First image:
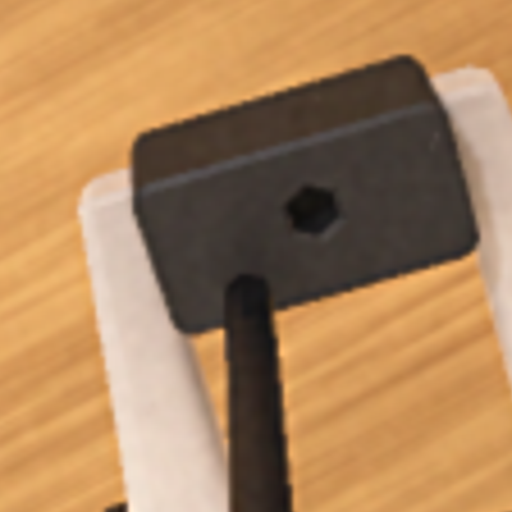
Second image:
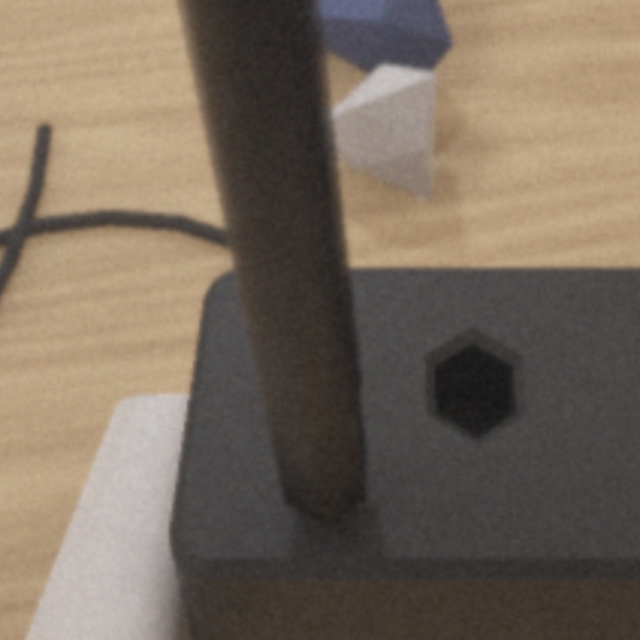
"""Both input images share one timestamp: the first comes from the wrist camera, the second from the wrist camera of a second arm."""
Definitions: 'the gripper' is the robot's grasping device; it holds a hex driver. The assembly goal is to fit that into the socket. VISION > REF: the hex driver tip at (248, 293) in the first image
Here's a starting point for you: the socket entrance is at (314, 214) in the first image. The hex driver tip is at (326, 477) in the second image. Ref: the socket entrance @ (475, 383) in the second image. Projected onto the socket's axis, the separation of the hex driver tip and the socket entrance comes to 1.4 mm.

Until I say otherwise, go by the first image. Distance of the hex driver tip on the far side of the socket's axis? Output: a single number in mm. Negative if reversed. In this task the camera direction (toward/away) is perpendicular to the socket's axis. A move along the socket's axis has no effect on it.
6.7
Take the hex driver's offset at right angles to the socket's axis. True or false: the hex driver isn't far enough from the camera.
False
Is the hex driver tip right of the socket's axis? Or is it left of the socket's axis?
Left
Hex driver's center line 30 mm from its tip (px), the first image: (258, 451)
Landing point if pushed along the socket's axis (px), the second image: (327, 489)
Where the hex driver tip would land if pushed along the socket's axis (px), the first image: (247, 287)
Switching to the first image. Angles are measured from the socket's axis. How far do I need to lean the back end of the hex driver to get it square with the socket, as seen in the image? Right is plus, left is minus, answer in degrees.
3°
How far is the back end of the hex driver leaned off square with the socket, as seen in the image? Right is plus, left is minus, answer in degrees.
-3°
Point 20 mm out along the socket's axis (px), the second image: (489, 176)
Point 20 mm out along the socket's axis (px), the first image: (336, 301)
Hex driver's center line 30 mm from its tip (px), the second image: (270, 131)
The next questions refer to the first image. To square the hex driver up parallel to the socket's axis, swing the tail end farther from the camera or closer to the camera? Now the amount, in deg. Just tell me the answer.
Closer, 1 degree
